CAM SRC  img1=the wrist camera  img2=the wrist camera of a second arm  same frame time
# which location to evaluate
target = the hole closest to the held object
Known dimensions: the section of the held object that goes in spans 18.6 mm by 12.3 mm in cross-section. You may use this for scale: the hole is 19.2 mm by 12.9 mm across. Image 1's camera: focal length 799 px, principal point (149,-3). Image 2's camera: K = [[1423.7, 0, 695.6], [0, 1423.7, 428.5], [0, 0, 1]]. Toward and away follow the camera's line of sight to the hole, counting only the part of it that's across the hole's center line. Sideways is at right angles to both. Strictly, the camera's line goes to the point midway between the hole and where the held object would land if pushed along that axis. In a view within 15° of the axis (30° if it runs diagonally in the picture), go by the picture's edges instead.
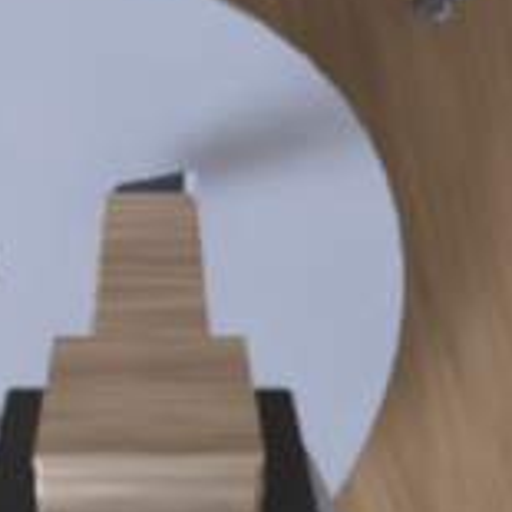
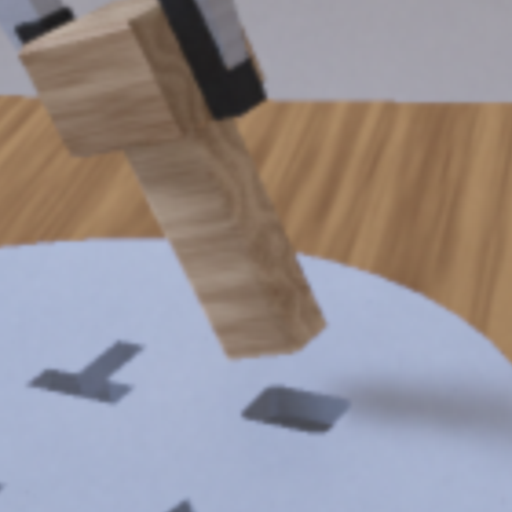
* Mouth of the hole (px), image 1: (155,203)
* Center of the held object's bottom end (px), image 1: (149,219)
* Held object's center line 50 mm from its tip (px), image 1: (149,429)
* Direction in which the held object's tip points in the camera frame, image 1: [0.00, -0.31, 0.95]
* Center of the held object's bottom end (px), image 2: (277,341)
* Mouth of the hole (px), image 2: (296,409)
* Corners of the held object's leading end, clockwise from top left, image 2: (223,361), (257,330), (331,321), (298,353)
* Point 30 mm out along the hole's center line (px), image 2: (275,276)
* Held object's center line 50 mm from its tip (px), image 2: (162,101)
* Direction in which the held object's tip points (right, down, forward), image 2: [0.27, 0.83, 0.48]
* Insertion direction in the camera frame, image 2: [-0.03, 0.82, 0.57]
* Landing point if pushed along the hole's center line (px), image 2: (285,392)
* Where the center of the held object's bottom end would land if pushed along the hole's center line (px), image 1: (131,189)
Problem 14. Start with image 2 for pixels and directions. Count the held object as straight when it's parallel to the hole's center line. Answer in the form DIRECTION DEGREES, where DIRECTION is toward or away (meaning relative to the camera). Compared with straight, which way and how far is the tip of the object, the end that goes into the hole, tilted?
toward 10.2
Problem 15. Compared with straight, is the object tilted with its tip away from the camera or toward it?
It's tilted with its tip toward the camera.
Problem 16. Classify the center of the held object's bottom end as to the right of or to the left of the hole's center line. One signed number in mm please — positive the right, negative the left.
-1
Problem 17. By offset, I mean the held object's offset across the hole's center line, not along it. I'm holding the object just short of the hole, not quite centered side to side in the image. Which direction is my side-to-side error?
Leftward.
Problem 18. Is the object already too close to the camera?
No
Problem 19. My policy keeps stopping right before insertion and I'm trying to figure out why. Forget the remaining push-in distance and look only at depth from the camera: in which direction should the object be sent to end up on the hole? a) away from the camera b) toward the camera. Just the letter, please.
b
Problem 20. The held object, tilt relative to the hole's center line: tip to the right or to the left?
Right
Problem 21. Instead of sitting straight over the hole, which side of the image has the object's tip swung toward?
Right
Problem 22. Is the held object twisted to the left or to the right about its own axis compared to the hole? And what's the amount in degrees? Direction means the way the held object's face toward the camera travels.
Left, 1.6 degrees
